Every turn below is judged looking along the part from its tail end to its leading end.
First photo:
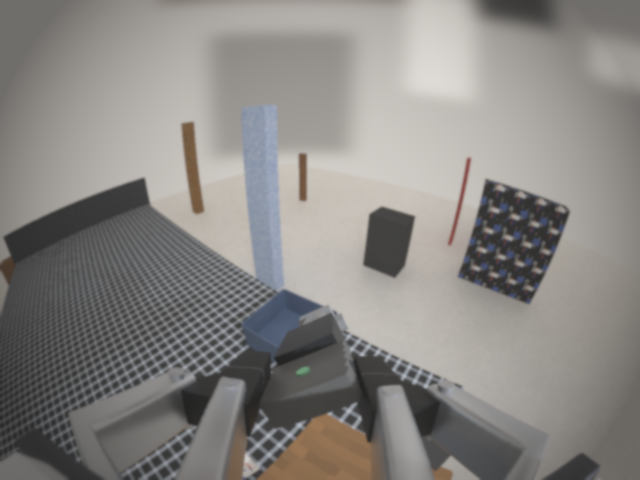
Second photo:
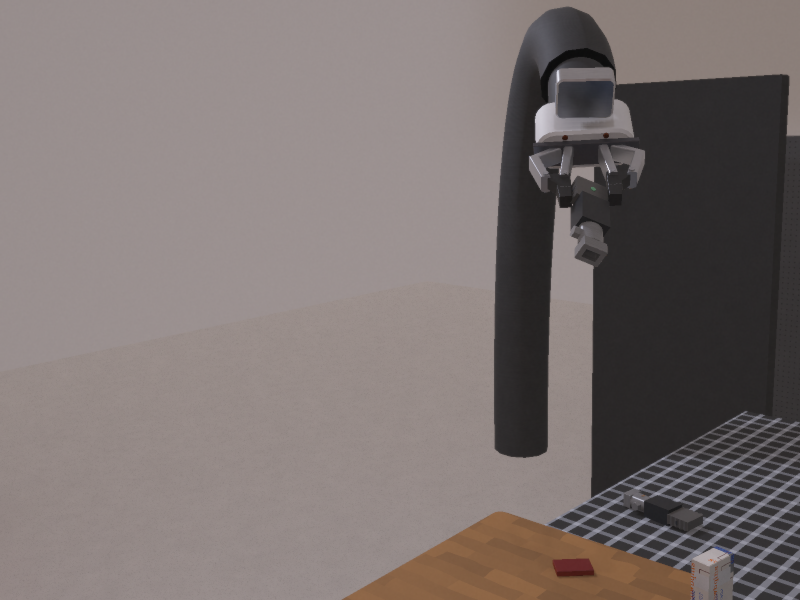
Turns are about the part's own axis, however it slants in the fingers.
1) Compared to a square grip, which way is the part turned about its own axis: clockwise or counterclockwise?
Counterclockwise
